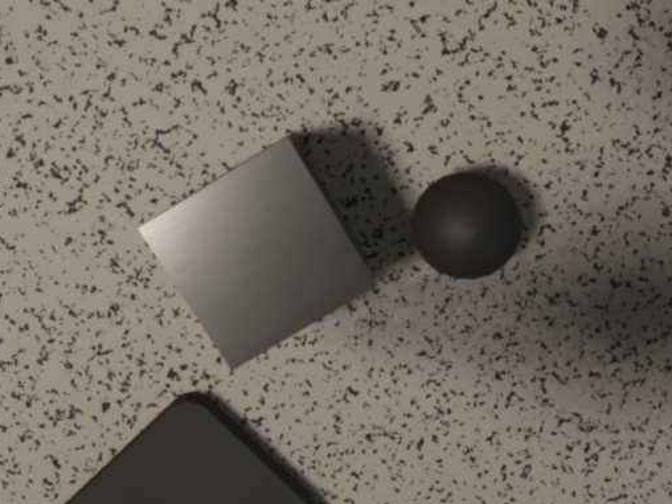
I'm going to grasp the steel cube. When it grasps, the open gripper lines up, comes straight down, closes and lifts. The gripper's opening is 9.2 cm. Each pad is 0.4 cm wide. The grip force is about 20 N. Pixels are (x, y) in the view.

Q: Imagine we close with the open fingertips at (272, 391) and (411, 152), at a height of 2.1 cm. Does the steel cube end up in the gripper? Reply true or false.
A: false
